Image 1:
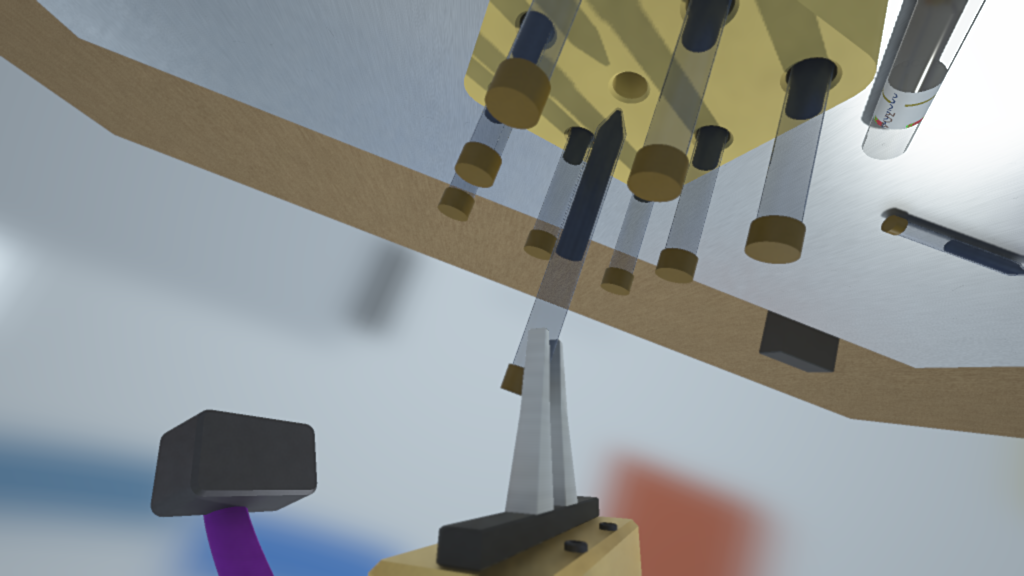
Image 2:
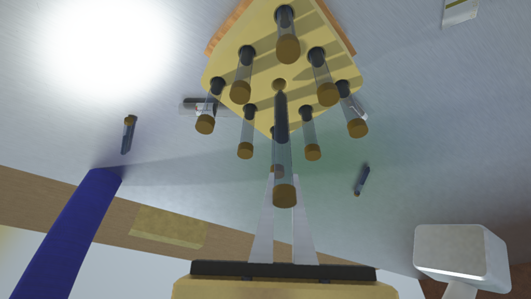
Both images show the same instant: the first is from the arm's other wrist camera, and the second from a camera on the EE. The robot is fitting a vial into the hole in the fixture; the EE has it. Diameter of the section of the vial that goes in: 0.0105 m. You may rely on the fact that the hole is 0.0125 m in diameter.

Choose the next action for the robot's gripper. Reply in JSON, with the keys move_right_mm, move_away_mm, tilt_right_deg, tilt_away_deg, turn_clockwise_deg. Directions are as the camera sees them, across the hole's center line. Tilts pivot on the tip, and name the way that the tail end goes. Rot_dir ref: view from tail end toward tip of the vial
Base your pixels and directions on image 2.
{"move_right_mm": -0.4, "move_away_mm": 0.7, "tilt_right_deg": 0, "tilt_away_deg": 0, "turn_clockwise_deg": 0}
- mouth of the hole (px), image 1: [628, 88]
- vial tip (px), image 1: [618, 110]
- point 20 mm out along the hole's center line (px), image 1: [612, 134]
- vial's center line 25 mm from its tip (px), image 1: [598, 170]
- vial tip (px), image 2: [280, 90]
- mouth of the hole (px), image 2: [279, 85]
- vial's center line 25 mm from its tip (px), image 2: [281, 109]
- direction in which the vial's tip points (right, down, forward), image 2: [0.02, -0.74, 0.67]
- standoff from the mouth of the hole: 9.9 mm
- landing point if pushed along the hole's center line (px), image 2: [280, 84]
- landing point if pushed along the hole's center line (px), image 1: [626, 87]
